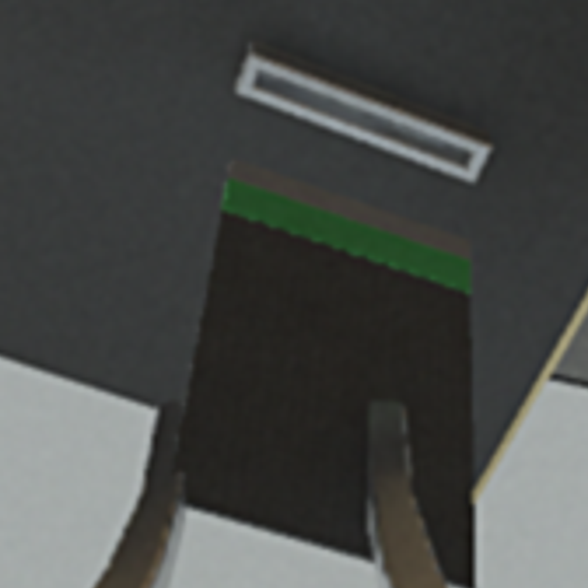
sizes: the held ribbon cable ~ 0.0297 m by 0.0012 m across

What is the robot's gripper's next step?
Swing the held ribbon cable's tail end 8° toward the viewer, pivoting on its tip. Shift the held ribbon cable 1.5 mm to the right and 1.5 mm away from the viewer. Then guide it straight in.
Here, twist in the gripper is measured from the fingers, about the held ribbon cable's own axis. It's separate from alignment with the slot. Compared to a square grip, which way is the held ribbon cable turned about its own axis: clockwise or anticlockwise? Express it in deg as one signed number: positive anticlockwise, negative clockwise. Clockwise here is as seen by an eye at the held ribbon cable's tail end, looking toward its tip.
-20
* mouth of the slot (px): (364, 120)
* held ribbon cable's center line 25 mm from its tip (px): (340, 338)
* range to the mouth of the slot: 20.5 cm
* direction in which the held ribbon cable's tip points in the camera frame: [0.06, -0.66, 0.75]
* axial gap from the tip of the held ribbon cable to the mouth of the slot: 27.5 mm
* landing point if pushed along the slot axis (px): (353, 110)
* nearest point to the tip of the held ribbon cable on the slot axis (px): (364, 215)
